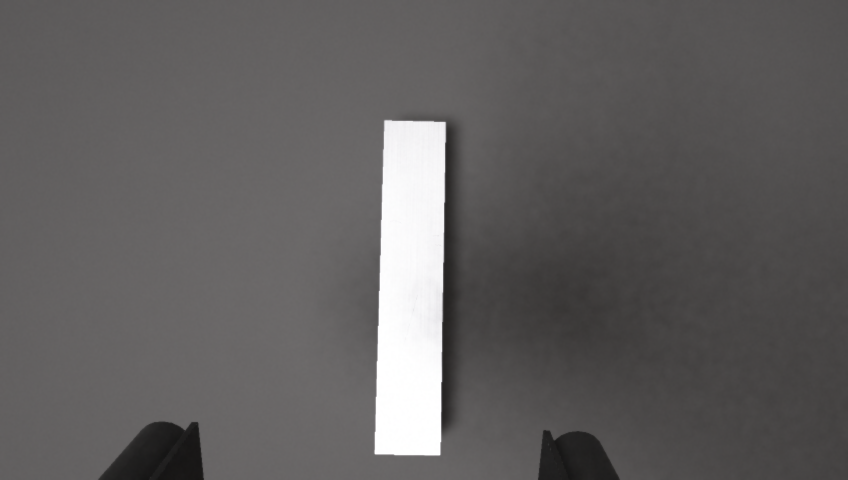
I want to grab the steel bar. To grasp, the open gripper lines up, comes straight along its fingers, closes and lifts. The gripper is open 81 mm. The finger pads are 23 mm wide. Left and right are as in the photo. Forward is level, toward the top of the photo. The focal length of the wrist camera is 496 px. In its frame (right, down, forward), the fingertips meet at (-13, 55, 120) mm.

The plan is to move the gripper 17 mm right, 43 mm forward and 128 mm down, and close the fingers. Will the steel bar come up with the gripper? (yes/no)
yes

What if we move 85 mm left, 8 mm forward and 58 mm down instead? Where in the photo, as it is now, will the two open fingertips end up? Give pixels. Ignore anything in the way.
(34, 384) and (262, 389)

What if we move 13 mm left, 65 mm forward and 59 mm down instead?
(243, 224) and (460, 230)
